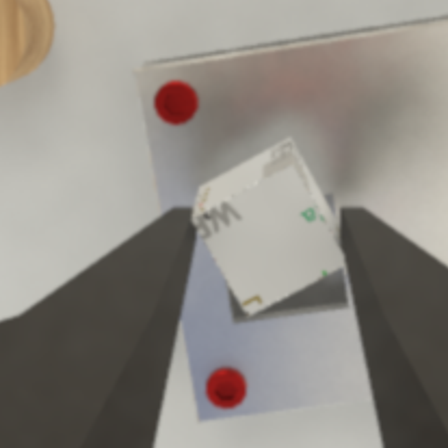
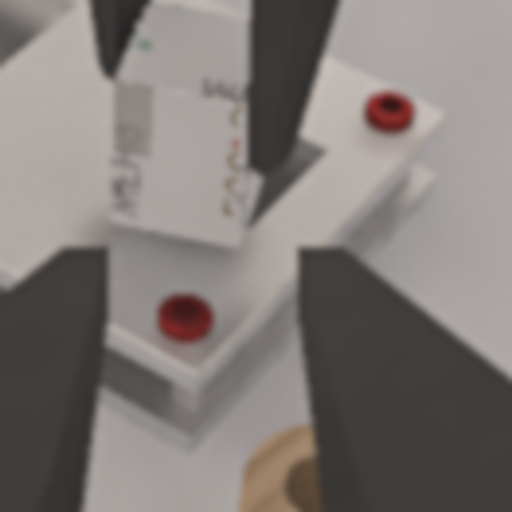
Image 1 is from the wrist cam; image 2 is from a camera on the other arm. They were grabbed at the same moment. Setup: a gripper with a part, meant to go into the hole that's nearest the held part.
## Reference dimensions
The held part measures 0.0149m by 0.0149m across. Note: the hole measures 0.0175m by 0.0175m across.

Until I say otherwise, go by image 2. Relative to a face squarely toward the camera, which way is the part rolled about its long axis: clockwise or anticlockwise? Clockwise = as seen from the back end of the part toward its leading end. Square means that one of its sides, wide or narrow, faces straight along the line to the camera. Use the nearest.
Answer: Clockwise

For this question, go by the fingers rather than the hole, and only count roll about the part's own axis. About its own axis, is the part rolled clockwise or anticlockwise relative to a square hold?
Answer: Anticlockwise

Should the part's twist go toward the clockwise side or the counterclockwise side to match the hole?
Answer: clockwise

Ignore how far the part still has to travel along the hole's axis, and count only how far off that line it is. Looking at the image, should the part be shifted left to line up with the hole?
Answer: No

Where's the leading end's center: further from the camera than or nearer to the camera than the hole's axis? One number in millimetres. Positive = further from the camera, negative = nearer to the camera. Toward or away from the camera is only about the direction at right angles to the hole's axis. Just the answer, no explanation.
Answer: -7

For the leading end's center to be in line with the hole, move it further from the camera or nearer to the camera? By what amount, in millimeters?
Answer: 7 mm further
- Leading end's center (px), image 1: (269, 206)
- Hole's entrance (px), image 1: (282, 259)
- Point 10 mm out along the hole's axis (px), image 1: (280, 278)
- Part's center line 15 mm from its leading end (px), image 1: (270, 230)
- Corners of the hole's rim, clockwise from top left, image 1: (213, 210), (332, 193), (349, 308), (232, 323)
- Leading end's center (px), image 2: (190, 194)
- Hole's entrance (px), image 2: (226, 157)
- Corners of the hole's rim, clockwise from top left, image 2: (122, 165), (206, 89), (328, 150), (247, 230)
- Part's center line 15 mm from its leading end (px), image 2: (196, 92)
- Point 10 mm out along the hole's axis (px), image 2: (233, 92)
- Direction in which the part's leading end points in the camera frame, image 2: [-0.05, 0.72, 0.70]
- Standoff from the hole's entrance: 1 mm
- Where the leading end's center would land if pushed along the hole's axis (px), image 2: (189, 197)
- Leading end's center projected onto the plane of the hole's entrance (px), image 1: (270, 205)
